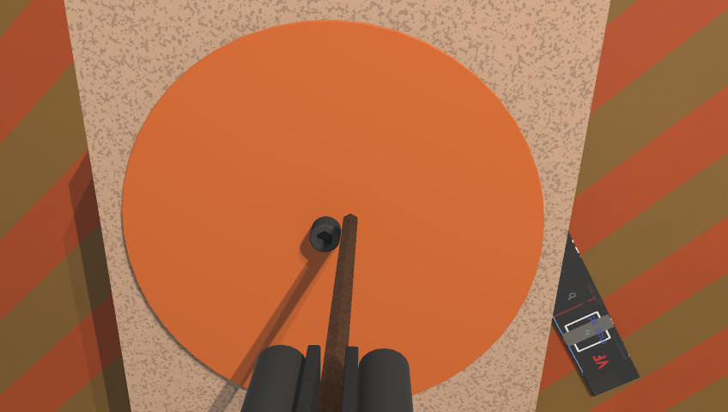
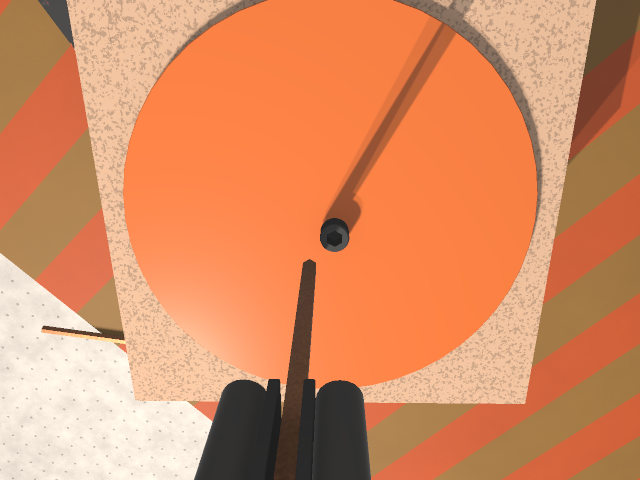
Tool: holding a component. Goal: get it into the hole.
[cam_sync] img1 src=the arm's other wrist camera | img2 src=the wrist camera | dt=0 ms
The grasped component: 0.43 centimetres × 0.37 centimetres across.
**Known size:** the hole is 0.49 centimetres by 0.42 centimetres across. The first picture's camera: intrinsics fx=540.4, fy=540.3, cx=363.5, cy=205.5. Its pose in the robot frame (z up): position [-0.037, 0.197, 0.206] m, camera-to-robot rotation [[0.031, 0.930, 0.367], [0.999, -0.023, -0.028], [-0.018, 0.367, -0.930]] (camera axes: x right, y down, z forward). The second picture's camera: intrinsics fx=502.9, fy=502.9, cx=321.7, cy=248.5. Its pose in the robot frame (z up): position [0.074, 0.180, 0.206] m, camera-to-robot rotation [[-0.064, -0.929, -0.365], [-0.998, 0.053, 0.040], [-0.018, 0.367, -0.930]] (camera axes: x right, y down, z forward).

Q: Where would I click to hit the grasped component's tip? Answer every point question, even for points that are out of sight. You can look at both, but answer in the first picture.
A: (350, 220)
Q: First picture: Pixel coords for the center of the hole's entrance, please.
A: (324, 239)
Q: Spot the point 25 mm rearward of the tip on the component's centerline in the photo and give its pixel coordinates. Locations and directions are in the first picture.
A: (345, 265)
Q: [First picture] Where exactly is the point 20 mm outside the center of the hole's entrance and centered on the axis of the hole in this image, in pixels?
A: (317, 274)
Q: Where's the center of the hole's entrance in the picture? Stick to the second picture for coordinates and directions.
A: (334, 238)
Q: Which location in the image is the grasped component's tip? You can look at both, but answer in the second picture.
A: (309, 265)
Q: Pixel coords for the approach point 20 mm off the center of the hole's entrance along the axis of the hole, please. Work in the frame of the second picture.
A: (335, 267)
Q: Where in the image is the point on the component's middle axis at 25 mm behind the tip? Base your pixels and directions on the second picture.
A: (305, 307)
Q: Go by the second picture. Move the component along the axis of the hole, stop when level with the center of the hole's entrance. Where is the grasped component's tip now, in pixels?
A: (310, 261)
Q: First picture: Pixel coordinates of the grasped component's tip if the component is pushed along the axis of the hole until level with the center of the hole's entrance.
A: (350, 216)
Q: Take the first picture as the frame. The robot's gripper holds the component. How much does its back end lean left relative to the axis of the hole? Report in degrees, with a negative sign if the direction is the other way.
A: 0
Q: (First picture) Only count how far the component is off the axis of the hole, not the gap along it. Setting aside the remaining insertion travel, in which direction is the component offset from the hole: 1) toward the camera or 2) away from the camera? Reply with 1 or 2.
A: 1
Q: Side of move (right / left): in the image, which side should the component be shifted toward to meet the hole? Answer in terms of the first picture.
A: Left
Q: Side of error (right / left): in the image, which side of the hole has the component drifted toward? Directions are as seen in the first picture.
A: Right
